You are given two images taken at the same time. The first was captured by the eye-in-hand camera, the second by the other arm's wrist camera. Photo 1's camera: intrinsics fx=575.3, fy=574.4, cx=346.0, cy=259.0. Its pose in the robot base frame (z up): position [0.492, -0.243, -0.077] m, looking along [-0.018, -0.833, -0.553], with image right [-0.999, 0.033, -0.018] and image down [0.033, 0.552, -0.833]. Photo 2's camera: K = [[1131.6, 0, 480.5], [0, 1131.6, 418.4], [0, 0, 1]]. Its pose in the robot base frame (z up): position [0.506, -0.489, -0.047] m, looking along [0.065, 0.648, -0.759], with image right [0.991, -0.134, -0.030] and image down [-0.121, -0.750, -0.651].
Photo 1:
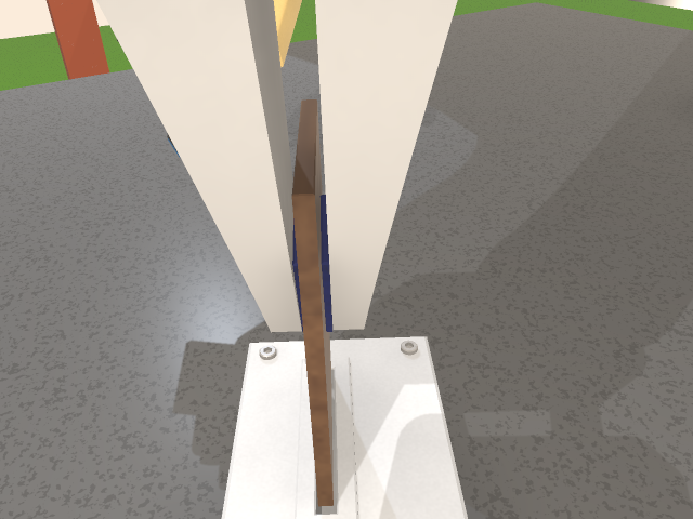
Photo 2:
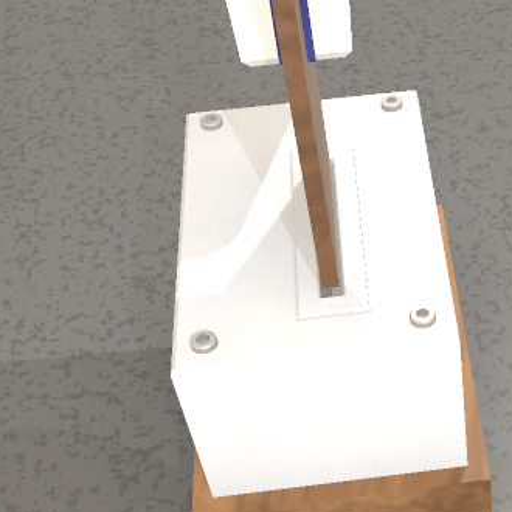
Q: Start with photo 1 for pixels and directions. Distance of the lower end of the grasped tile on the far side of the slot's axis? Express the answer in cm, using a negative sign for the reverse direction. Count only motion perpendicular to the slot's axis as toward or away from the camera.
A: 0.00
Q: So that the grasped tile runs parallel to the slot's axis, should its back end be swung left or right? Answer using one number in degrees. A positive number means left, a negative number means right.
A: 0
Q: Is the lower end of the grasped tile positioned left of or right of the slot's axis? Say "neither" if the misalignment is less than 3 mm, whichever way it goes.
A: neither
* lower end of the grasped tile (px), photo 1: [325, 427]
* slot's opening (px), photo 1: [325, 431]
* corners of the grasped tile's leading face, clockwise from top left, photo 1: [319, 367], [331, 366], [333, 506], [318, 507]
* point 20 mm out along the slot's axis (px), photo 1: [322, 364]
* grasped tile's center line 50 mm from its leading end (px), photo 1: [312, 229]
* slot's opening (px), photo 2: [326, 222]
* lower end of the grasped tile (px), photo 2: [325, 217]
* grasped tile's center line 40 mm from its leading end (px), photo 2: [292, 12]
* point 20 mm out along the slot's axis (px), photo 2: [310, 129]
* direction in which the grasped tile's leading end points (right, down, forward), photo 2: [0.02, 0.65, 0.76]
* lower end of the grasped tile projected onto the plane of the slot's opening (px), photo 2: [326, 222]
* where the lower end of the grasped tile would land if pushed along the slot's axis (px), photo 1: [325, 431]
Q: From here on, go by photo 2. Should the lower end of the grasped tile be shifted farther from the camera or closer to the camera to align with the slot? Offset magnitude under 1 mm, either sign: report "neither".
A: neither
